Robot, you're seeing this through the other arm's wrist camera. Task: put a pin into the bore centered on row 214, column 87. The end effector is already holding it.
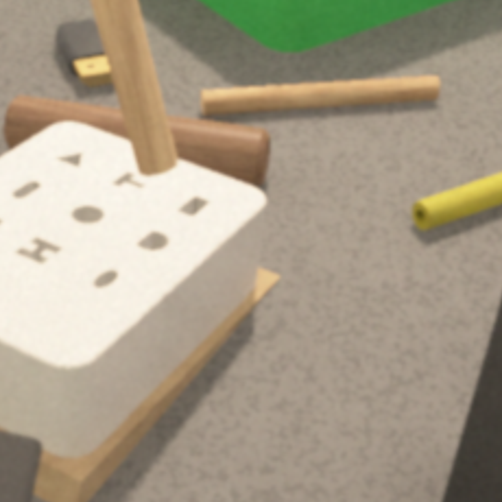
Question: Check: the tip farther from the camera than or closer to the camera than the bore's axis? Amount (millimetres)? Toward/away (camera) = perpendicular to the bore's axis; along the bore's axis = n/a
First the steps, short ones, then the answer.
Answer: Tip at (158, 167), bore at (87, 214)
Gap along the axis ≈ 33.0 mm
Pushed straight in, it lands at (153, 319)
Its miss has a component of 103.8 px closer to the camera
Scale that way ≈ 2.89 px/mm
Offset = 103.8 / 2.89 = 35.9 mm
Final answer: Closer, 35.9 mm
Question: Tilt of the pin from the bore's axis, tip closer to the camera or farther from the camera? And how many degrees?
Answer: Closer, 9 degrees
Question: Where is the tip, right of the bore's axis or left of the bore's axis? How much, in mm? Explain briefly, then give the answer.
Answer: Tip at (158, 167), bore at (87, 214)
Gap along the axis ≈ 33.0 mm
Pushed straight in, it lands at (153, 319)
Its miss has a component of 65.7 px right
Scale that way ≈ 4.96 px/mm
Offset = 65.7 / 4.96 = 13.2 mm
Final answer: Right, 13.2 mm
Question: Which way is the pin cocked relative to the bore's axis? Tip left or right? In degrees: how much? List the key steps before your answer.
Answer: Tip at (158, 167)
20 mm back along its center line: (127, 51)
If it were straight, that would be at (162, 54)
The difference has a component of 34.2 px left
At about 6.39 px/mm, that's 34.2 / 6.39 = 5.4 mm
Its rear end leans asin(5.4 / 20) = 16° that way, so its tip points right
Final answer: Right, 16 degrees
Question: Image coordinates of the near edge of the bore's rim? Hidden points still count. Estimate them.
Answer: (87, 223)
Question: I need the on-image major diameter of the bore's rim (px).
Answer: 34 px
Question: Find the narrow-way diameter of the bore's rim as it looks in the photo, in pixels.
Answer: 18 px
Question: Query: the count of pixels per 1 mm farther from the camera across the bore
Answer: 2.6
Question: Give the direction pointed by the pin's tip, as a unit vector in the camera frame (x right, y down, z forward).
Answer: [0.21, 0.82, 0.53]
